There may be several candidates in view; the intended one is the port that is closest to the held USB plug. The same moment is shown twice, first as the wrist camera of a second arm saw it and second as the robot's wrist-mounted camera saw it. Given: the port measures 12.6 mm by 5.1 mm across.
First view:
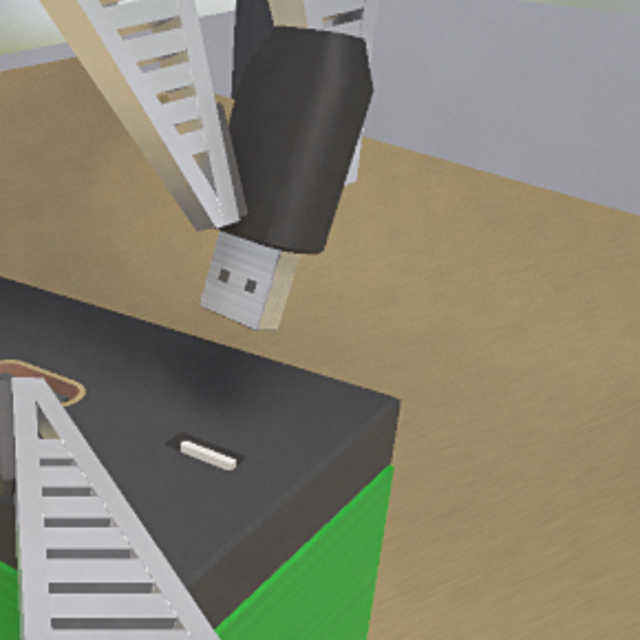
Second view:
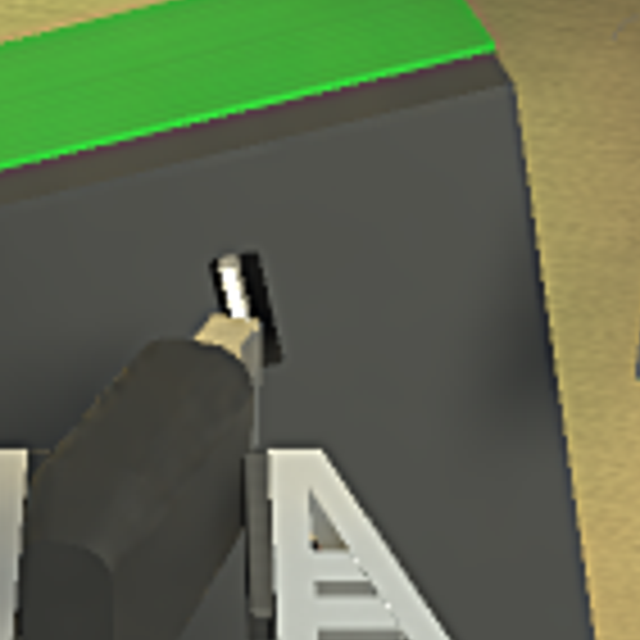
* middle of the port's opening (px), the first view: [204, 450]
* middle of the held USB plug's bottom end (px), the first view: [237, 318]
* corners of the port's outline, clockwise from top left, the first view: [163, 444], [181, 431], [248, 456], [230, 471]
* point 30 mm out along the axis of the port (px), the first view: [212, 278]
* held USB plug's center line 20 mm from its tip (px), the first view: [276, 182]
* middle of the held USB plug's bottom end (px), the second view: [236, 379]
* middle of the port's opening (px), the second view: [246, 312]
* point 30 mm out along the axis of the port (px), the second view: [259, 445]
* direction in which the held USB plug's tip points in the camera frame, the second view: [0.32, -0.47, 0.82]
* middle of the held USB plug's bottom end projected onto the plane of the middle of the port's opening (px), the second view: [228, 280]
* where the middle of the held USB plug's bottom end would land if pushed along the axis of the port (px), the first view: [229, 455]
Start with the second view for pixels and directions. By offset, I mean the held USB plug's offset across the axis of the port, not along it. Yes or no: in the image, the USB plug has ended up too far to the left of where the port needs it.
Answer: Yes
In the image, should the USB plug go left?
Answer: No
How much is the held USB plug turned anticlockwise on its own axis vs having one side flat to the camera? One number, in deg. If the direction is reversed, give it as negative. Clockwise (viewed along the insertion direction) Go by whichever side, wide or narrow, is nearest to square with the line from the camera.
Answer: 31
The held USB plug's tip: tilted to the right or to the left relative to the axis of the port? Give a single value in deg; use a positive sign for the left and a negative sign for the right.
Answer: -18
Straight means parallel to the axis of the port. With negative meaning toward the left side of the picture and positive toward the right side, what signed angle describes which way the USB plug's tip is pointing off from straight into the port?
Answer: +18°
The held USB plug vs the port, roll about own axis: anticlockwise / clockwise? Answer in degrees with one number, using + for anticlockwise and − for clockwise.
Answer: -14
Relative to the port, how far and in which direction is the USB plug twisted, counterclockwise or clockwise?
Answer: It's twisted 14° clockwise.
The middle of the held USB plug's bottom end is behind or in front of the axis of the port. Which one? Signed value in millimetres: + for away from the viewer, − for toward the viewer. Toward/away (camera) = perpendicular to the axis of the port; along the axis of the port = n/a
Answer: -3.7
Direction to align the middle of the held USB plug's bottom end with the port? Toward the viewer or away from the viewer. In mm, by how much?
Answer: 3.7 mm away
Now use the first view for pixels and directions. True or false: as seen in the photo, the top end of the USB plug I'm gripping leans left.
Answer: False
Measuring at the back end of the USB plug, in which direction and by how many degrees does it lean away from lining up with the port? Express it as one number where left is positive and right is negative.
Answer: -12°
